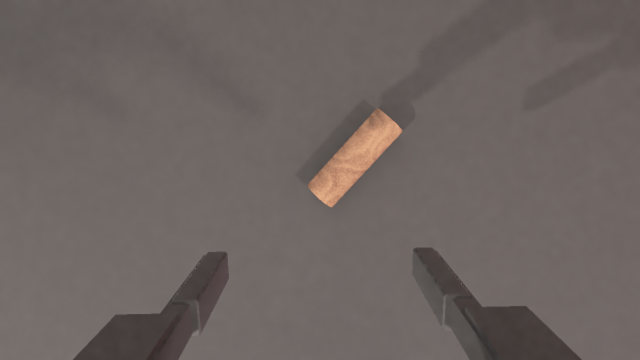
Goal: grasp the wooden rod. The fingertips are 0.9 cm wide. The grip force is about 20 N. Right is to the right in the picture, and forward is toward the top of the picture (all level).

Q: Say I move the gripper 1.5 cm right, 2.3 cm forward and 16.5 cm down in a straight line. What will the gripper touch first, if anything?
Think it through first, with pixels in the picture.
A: Path of the gripper's tip: (320, 263) to (337, 153)
Height above the table: 13.7 cm to -2.8 cm
After 14.0 cm, a finger hits the table at (386, 156).
Answer: The table
